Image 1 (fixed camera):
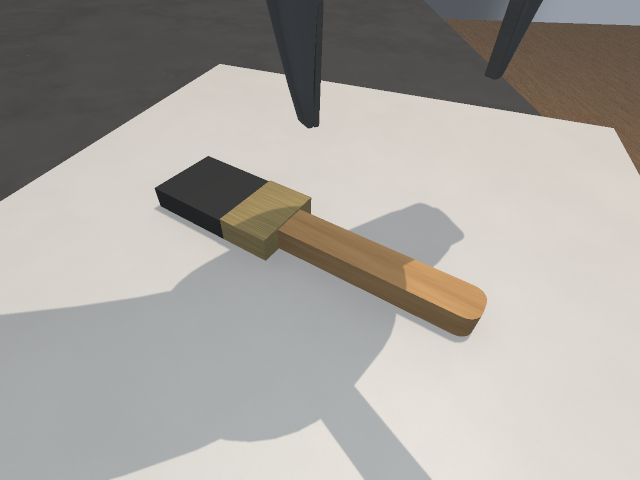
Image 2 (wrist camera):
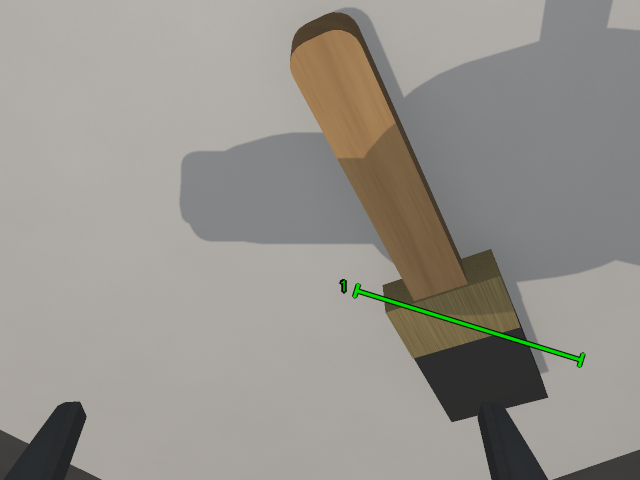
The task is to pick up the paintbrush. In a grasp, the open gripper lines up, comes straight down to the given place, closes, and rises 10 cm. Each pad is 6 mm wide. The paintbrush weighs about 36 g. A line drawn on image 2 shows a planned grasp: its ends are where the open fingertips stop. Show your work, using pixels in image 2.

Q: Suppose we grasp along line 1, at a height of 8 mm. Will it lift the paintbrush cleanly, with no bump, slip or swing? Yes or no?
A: Open fingertips: (356, 290) and (581, 360)
Way in: clear.
The fingers overlap it by 5 mm from their tips.
Width at the pads: 61 mm
Once gripped, the pads press on it about 15° from head-on.
Weight: about 36 g
Center of mass: (439, 283), 20 mm horizontally from the middle of where it's gripped
The pads can hold that.
Answer: Yes
